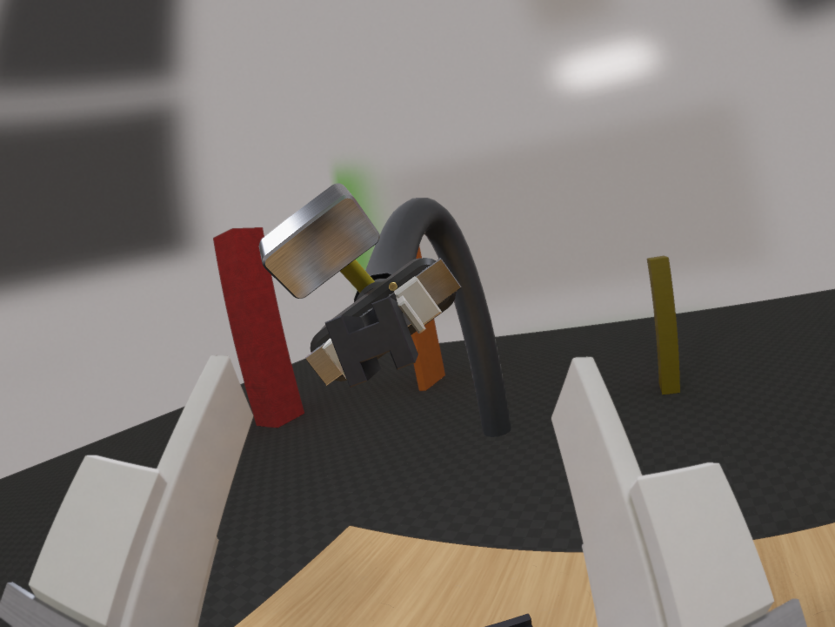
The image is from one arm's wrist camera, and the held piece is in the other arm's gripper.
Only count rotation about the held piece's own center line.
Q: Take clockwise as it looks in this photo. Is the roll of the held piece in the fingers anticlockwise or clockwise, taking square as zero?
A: clockwise
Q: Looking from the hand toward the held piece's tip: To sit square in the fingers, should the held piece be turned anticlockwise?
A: no
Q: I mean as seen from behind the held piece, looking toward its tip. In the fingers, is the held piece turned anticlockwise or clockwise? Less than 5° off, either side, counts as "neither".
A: anticlockwise
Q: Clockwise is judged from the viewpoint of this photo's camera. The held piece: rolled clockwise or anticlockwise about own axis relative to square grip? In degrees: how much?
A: clockwise, 14°
